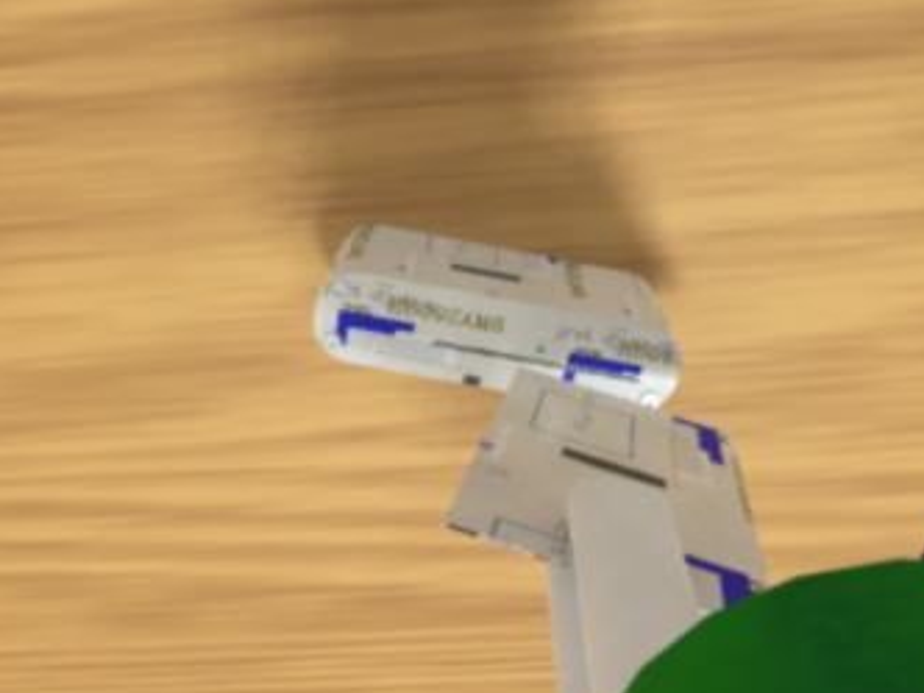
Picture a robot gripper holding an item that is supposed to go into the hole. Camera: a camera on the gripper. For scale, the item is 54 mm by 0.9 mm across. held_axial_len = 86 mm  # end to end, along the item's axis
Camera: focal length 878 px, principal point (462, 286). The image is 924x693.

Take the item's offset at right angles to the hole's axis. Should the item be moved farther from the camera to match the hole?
No
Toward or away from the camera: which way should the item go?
Toward the camera
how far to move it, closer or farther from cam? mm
closer, 9.2 mm
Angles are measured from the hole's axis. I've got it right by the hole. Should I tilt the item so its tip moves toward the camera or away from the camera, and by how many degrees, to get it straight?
Tip toward the camera, 13°
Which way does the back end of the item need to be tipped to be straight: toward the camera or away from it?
The back end needs to be tipped away from the camera.
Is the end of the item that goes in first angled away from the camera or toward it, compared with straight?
away
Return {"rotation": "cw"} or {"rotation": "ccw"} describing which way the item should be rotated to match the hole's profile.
{"rotation": "ccw"}
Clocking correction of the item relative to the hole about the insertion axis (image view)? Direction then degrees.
CCW 2 deg
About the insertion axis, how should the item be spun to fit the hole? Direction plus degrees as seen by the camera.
CCW 2°
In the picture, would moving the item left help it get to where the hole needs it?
Yes
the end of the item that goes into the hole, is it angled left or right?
right
